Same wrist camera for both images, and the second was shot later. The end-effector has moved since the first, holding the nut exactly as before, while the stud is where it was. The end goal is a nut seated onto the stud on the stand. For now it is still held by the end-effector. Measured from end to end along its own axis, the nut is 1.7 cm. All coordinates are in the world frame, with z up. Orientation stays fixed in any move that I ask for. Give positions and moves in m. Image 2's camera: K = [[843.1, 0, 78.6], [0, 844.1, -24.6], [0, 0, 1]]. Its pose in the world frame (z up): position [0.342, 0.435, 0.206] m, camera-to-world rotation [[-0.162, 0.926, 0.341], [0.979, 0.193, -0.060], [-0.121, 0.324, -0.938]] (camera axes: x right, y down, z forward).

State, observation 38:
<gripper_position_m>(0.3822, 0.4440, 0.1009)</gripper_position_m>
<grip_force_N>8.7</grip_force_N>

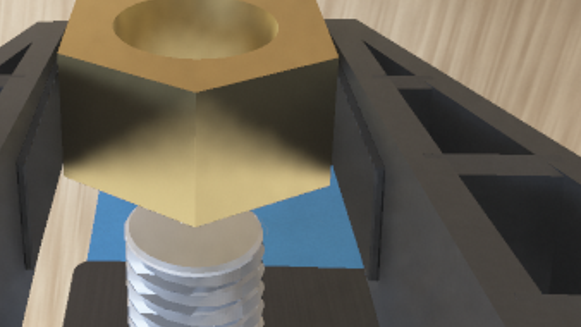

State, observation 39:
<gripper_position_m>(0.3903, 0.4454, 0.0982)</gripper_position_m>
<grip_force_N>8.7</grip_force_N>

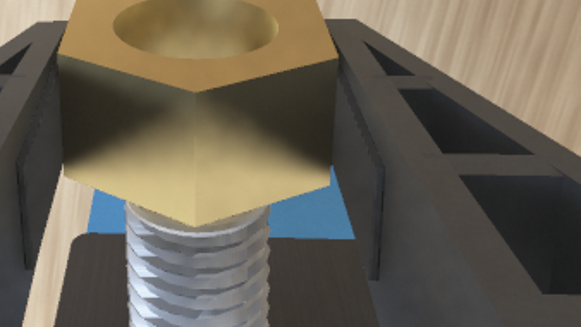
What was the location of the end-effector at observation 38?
(0.3822, 0.4440, 0.1009)

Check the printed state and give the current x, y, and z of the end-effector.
(0.3903, 0.4454, 0.0982)
